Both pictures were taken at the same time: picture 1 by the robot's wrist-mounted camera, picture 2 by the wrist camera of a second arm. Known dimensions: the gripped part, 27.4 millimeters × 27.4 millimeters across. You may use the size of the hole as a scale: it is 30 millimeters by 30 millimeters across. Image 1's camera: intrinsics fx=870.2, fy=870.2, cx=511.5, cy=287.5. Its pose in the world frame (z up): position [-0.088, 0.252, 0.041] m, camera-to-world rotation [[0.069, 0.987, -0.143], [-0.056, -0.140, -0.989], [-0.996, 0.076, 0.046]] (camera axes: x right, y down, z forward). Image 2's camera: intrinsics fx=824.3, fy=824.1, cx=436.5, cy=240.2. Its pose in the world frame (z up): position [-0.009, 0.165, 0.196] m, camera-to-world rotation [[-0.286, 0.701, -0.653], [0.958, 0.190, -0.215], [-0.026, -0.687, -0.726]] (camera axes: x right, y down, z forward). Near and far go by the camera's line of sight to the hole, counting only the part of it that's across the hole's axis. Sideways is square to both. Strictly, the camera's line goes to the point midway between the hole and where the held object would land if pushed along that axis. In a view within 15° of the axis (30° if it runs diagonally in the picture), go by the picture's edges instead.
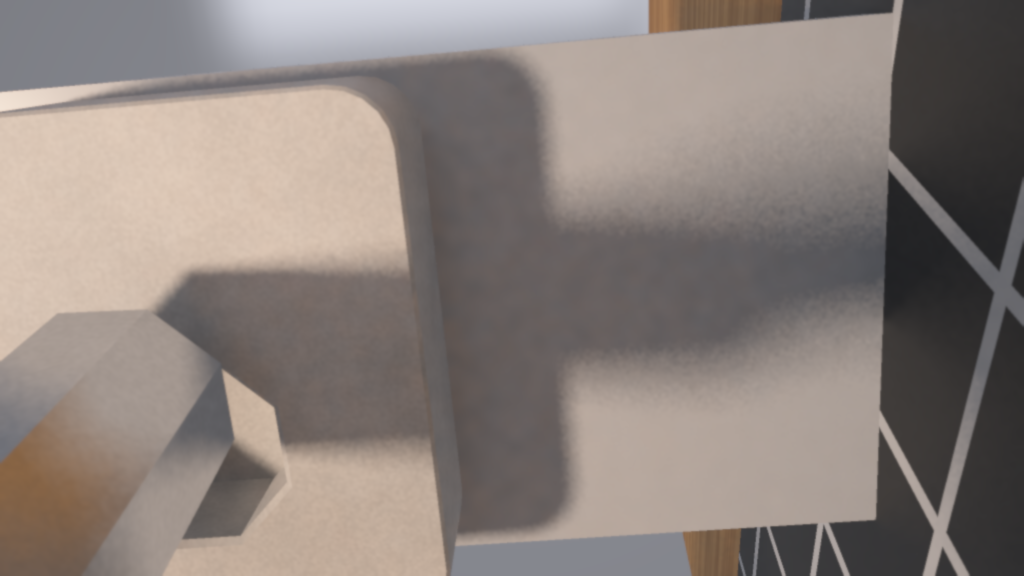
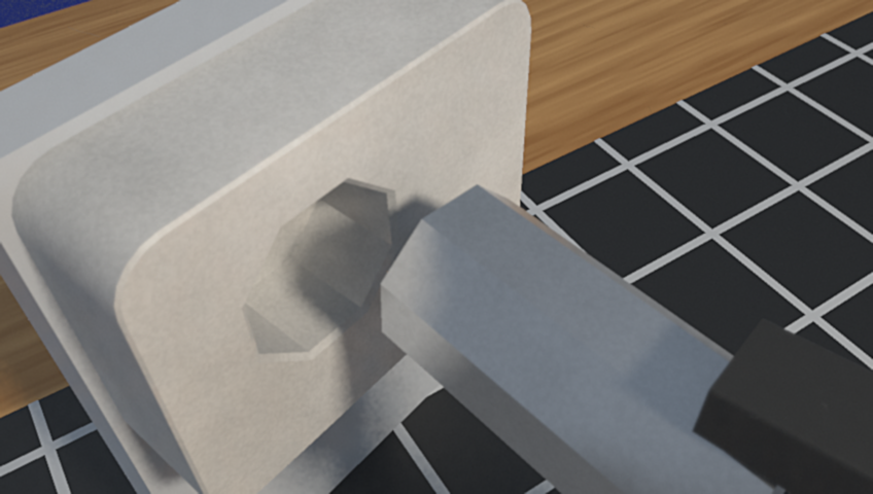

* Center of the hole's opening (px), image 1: [180, 455]
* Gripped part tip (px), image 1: [124, 406]
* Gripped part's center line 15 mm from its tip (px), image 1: [73, 470]
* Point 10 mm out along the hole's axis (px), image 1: [153, 488]
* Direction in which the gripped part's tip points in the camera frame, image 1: [-0.01, -0.37, 0.93]
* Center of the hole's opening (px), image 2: [328, 274]
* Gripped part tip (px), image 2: [446, 263]
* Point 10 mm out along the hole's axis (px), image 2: [374, 306]
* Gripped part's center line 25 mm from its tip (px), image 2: [566, 359]
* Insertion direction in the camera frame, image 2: [-0.75, -0.46, 0.47]
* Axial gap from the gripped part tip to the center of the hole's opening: 12.7 mm
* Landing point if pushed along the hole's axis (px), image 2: [388, 227]
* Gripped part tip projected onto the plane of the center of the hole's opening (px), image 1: [163, 370]

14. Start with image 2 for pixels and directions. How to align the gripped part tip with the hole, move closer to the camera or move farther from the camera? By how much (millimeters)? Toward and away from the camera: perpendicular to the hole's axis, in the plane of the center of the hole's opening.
7.1 mm closer

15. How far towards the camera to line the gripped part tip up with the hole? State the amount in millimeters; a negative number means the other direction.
7.1

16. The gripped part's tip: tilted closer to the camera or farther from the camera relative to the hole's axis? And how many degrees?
1° farther

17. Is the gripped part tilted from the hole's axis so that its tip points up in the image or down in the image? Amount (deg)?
6° up

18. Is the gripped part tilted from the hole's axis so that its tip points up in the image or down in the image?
Up

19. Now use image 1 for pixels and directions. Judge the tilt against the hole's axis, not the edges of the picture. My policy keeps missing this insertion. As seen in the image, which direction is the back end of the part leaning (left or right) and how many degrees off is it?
Right, 5 degrees

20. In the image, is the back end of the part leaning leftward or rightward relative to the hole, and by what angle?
Rightward, 5°
